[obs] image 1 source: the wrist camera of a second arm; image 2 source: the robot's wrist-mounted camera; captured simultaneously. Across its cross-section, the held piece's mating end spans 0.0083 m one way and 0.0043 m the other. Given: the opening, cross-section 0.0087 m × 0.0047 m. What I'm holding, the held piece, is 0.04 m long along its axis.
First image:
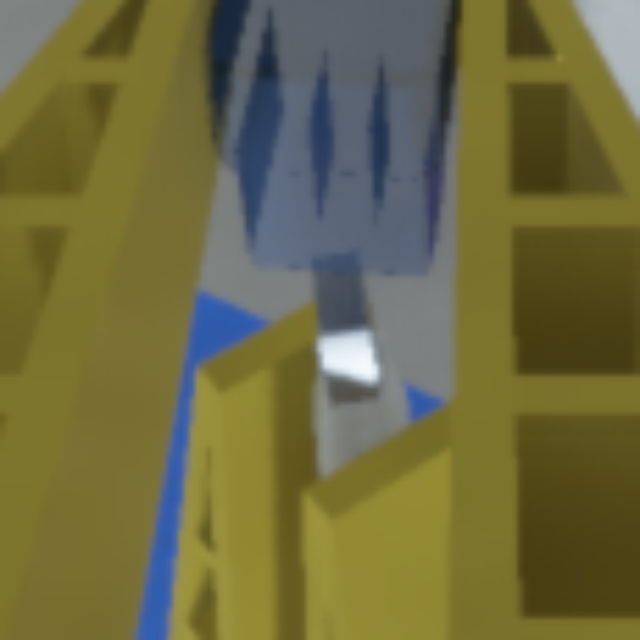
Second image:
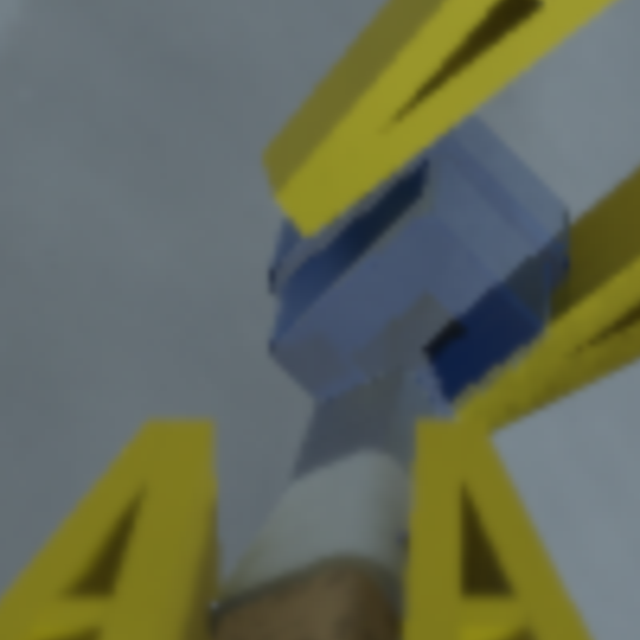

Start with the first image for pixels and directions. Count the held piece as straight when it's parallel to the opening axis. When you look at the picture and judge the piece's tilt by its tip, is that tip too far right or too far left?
The tip is too far left.
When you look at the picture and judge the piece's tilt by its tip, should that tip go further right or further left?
The tip should go further right.
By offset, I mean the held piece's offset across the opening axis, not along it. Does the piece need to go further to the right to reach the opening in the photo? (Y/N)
Y
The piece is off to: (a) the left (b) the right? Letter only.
a
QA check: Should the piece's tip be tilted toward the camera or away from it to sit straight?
The tip should be tilted 7° away from the camera.
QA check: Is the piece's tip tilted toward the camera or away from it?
The tip is tilted 7° toward the camera.
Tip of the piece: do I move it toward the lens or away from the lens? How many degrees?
Away from the lens, 7°
